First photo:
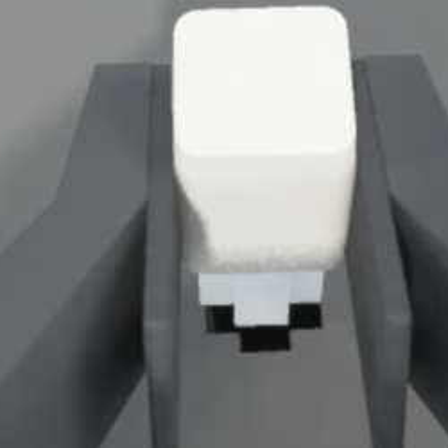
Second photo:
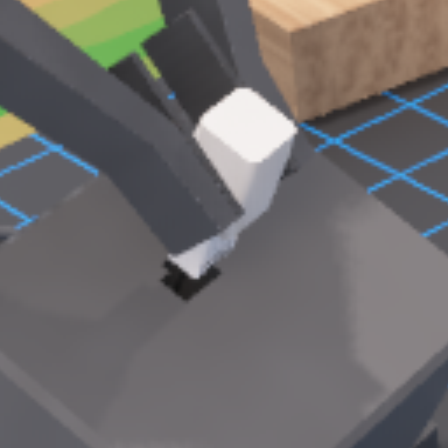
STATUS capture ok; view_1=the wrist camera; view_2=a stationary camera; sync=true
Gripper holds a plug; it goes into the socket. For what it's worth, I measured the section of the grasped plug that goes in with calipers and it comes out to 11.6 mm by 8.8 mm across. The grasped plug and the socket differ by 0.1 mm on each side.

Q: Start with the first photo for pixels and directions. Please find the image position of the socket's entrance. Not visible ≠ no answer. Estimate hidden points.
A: (262, 300)
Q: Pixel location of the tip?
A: (259, 273)
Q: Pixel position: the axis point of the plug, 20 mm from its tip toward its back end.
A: (260, 176)
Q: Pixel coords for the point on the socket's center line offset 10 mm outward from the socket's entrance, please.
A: (257, 257)
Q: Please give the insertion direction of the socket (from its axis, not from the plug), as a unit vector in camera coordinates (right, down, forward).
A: [0.10, 0.54, 0.84]
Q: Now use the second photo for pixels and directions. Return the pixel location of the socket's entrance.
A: (191, 276)
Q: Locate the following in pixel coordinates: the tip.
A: (201, 253)
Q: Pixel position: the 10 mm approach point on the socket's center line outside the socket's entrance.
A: (205, 242)
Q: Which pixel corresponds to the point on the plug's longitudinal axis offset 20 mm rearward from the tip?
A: (226, 184)
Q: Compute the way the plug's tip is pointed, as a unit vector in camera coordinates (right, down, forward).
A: [-0.24, 0.51, 0.83]
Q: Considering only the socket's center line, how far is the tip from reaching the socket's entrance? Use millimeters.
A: 7 mm
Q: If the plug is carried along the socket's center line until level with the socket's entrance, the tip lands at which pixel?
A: (191, 276)
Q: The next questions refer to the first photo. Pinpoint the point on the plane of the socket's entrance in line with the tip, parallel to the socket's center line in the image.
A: (262, 300)
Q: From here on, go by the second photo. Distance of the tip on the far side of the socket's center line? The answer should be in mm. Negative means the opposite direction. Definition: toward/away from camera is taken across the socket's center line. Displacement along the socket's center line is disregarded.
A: 0
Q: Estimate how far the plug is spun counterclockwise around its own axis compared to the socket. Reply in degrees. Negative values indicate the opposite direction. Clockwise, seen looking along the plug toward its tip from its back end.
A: 0
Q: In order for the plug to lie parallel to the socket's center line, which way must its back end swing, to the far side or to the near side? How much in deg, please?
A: 3 degrees to the far side
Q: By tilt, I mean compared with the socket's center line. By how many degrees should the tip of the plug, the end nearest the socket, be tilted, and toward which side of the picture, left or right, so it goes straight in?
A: 2° to the left
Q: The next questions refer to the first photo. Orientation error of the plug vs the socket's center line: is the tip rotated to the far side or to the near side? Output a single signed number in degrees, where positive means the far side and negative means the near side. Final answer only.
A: 1
